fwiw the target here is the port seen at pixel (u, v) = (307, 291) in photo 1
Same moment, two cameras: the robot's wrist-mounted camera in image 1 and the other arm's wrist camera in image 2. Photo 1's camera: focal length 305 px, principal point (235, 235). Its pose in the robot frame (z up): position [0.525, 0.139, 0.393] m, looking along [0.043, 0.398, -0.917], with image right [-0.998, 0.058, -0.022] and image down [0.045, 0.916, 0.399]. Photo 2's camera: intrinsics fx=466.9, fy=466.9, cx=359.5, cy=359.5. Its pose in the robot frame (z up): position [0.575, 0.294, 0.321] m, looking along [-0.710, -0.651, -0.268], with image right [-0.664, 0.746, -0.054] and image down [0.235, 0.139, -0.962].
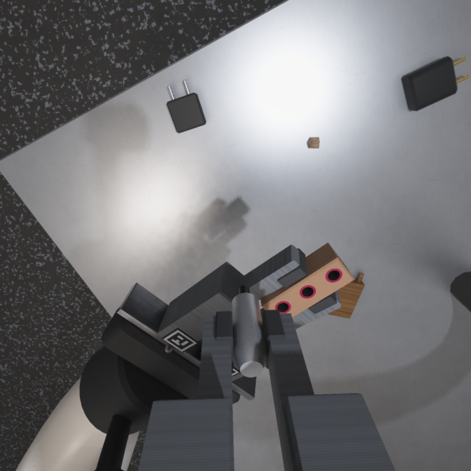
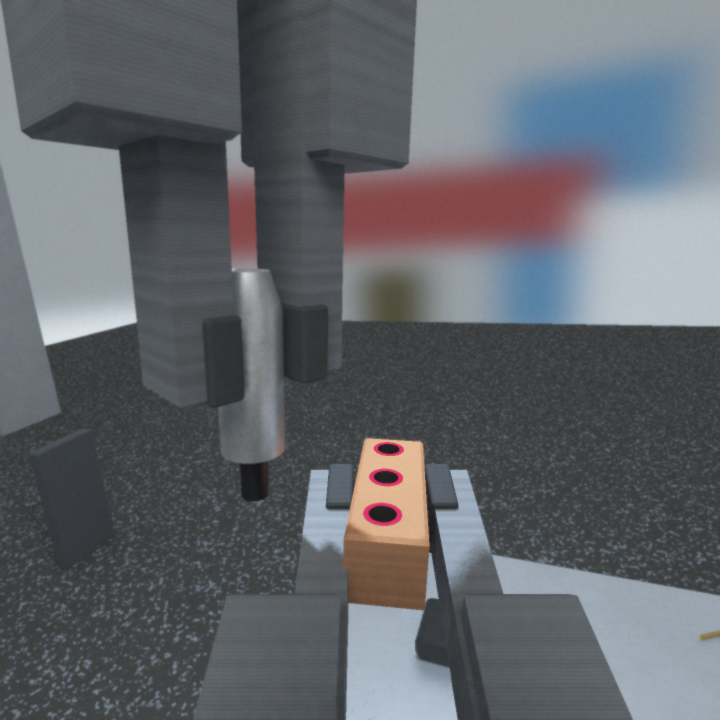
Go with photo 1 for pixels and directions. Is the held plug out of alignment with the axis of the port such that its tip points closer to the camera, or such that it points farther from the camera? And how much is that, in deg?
0 deg
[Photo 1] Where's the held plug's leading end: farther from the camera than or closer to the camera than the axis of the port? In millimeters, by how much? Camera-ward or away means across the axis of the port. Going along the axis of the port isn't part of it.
closer, 14.6 mm
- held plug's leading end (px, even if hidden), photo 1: (243, 288)
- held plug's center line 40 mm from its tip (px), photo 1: (250, 356)
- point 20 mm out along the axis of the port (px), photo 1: (318, 319)
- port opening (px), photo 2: (386, 477)
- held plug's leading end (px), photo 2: (255, 497)
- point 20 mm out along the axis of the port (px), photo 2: (389, 400)
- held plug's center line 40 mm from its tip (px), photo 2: (247, 301)
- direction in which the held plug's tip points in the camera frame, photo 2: [-0.03, 0.96, 0.27]
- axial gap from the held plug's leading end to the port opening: 5.4 mm
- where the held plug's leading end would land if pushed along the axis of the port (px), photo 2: (256, 520)
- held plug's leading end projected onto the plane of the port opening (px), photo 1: (243, 282)
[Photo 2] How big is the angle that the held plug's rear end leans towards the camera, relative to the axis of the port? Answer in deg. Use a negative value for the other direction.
0
